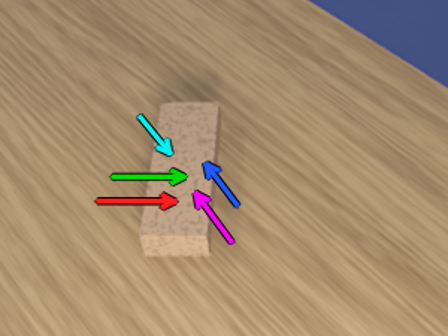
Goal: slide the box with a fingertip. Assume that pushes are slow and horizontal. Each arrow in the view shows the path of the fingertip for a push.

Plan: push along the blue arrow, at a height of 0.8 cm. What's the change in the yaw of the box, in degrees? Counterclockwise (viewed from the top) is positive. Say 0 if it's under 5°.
13

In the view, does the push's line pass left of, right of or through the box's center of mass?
Right of it

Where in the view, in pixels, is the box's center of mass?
(184, 174)
